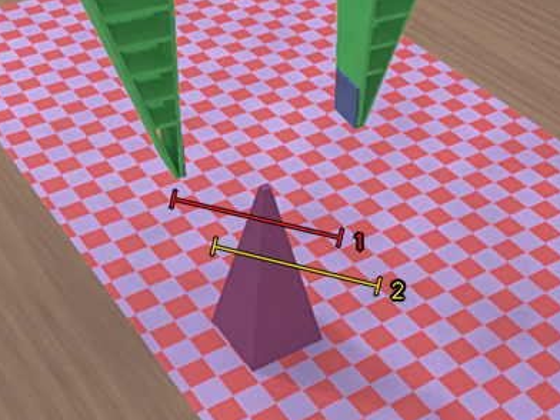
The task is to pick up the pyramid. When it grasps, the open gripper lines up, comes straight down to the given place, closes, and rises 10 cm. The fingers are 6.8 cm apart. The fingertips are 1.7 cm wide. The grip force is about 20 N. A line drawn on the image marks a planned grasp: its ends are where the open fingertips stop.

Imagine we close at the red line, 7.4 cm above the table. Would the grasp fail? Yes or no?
Yes
